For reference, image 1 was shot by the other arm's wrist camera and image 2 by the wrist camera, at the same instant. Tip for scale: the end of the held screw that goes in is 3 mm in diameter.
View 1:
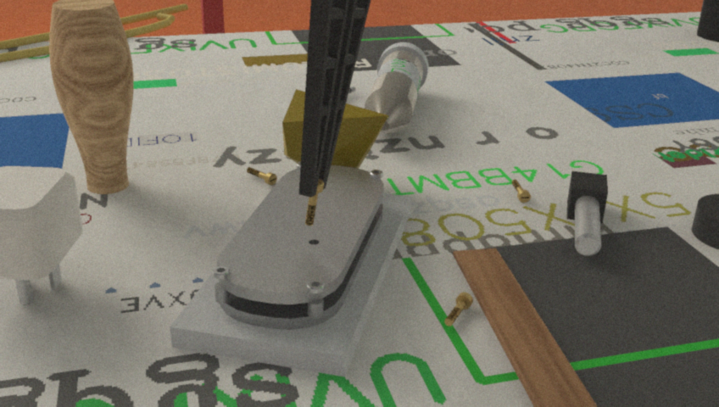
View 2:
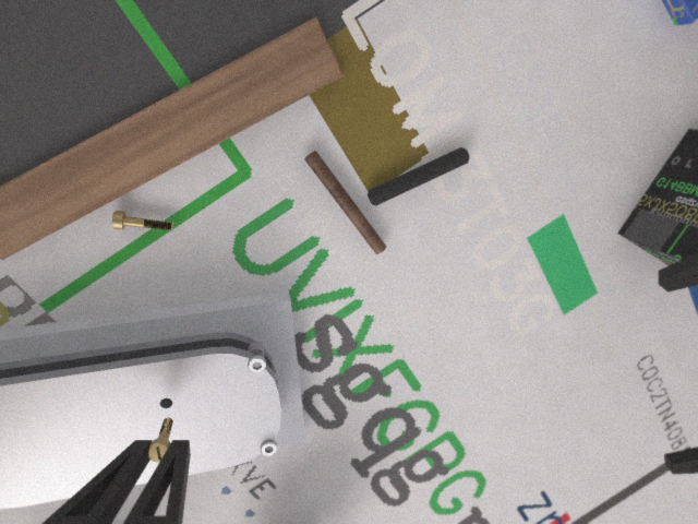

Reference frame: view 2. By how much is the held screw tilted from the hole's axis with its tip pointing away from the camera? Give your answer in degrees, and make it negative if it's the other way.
9
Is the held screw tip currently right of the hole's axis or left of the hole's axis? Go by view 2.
right
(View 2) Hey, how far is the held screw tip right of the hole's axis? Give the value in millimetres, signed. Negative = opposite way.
2
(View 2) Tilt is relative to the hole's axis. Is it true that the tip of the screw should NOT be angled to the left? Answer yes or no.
no
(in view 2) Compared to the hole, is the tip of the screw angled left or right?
Right.
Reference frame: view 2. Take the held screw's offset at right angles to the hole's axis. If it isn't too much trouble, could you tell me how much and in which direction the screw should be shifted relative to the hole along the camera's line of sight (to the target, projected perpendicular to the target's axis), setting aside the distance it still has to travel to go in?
1 mm toward the camera
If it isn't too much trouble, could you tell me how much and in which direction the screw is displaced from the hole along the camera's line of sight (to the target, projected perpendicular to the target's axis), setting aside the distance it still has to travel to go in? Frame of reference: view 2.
1 mm away from the camera
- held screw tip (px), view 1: [309, 223]
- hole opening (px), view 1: [313, 242]
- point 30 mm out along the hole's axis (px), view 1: [313, 164]
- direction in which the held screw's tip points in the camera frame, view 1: [-0.17, 0.86, 0.48]
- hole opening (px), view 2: [166, 403]
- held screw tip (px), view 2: [168, 422]
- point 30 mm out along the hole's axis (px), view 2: [150, 473]
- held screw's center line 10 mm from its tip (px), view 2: [162, 439]
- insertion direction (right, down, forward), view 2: [-0.21, -0.34, 0.92]
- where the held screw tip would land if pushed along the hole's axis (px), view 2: [171, 406]
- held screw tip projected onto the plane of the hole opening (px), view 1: [309, 243]
